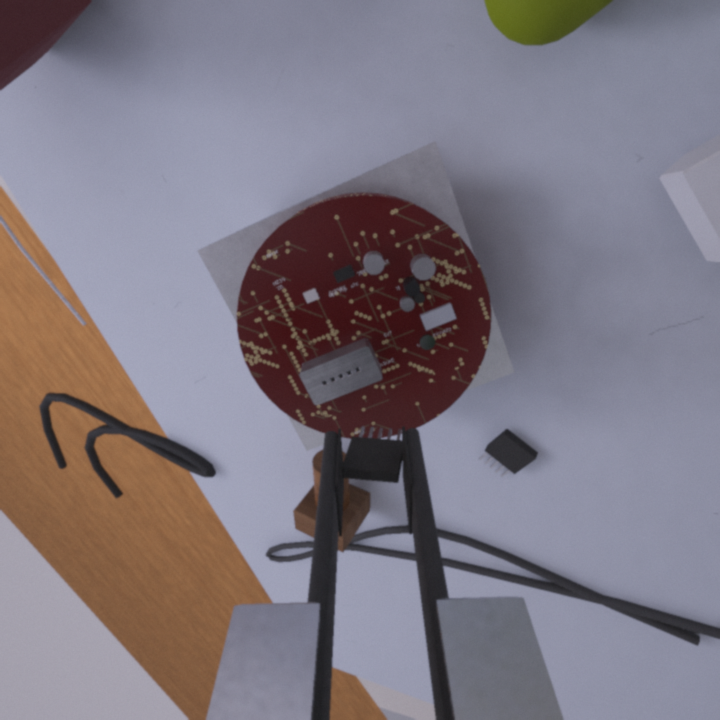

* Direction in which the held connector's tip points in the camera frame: [0.19, -0.47, 0.86]
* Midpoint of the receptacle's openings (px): x=340, y=376
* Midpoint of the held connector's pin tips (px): x=381, y=428
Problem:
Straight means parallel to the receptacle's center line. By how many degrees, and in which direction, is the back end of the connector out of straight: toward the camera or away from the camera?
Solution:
7°, away from the camera
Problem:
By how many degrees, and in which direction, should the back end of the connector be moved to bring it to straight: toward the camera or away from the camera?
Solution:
7°, toward the camera
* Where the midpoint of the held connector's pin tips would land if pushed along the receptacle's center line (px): x=380, y=415
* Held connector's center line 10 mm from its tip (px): x=375, y=452
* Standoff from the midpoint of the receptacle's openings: 8.0 mm
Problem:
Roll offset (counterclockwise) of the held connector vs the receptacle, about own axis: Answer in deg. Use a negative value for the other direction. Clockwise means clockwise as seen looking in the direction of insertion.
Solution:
-21
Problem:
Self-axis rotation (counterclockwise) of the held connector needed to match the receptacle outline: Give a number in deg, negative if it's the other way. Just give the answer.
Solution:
21
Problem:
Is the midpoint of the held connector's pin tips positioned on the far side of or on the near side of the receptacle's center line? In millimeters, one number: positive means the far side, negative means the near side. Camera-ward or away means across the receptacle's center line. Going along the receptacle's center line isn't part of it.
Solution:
12.3
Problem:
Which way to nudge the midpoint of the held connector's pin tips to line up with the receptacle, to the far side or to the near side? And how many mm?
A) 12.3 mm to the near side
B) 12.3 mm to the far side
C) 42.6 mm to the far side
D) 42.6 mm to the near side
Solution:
A
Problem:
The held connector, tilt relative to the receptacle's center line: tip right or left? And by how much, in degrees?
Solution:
11 degrees right
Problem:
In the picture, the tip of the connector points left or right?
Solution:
right
